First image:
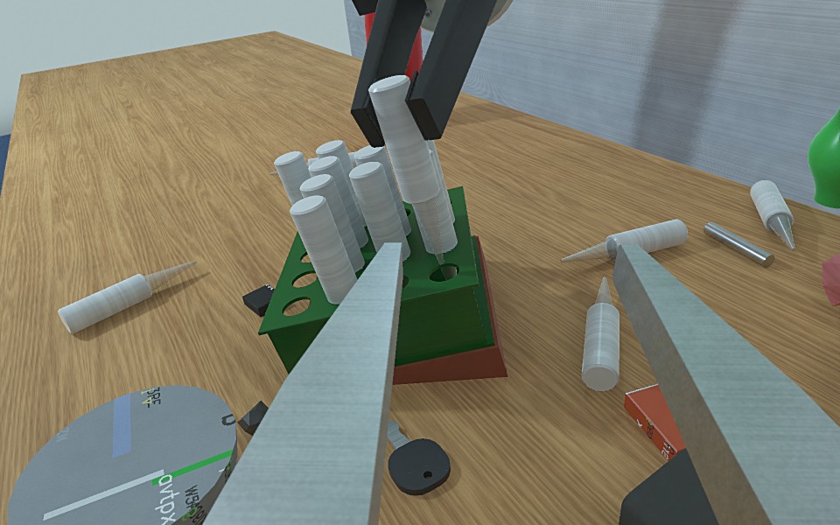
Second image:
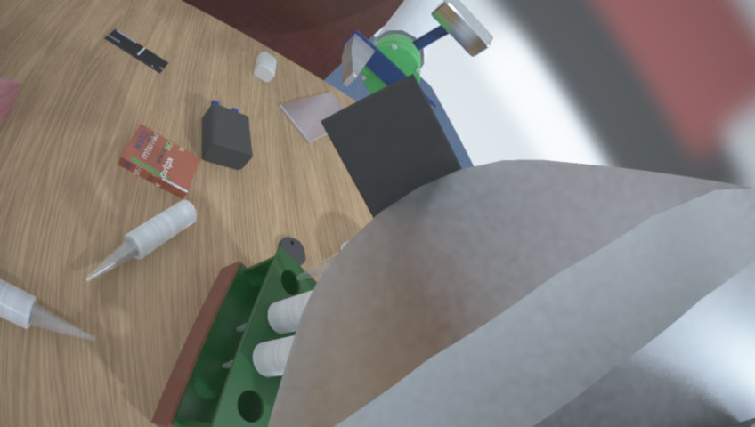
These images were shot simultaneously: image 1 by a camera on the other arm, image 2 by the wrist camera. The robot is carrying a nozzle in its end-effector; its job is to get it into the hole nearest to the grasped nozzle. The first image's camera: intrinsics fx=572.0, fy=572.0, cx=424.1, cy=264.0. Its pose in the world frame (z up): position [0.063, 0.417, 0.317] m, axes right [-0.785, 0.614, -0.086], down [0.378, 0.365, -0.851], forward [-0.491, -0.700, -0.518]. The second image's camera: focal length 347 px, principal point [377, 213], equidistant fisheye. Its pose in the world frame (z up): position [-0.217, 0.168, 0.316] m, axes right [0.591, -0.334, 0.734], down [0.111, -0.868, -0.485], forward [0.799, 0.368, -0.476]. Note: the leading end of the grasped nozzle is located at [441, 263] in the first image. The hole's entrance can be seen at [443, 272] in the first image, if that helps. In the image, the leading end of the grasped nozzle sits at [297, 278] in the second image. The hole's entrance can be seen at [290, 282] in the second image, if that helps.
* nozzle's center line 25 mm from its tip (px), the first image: [428, 219]
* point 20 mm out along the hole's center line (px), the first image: [433, 238]
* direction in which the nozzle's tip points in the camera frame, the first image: [0.26, 0.82, 0.50]
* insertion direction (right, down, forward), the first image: [0.26, 0.82, 0.50]
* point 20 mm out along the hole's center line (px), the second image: [315, 273]
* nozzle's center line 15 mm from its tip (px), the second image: [317, 270]
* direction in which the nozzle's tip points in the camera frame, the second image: [-0.84, 0.37, 0.40]
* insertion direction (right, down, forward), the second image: [-0.84, 0.37, 0.40]
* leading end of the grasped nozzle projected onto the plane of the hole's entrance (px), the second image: [290, 280]
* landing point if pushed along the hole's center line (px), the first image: [444, 273]
